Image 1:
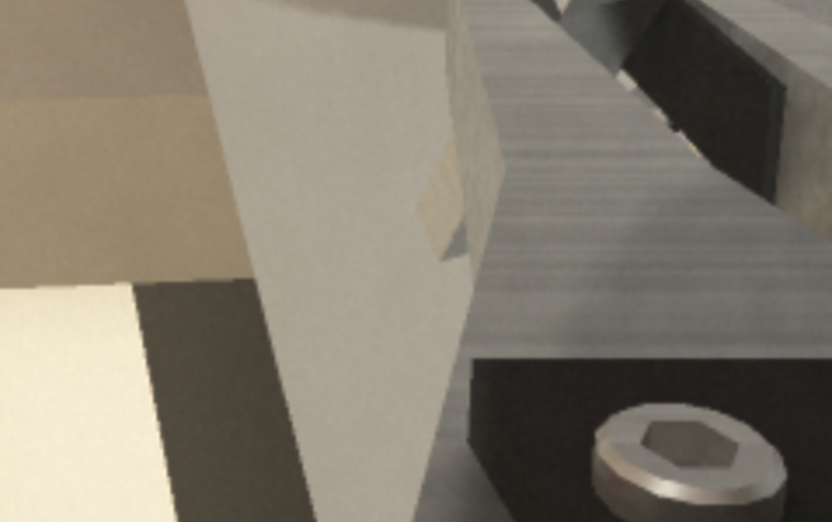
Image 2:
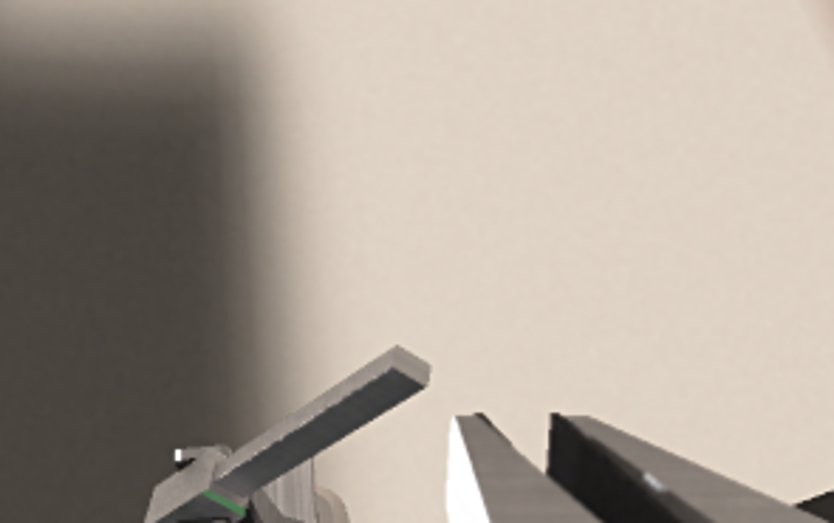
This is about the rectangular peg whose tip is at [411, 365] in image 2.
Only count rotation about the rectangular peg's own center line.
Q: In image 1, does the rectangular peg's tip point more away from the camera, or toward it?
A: Away
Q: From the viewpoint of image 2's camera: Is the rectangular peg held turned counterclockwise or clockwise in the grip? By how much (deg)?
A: Clockwise, 15°
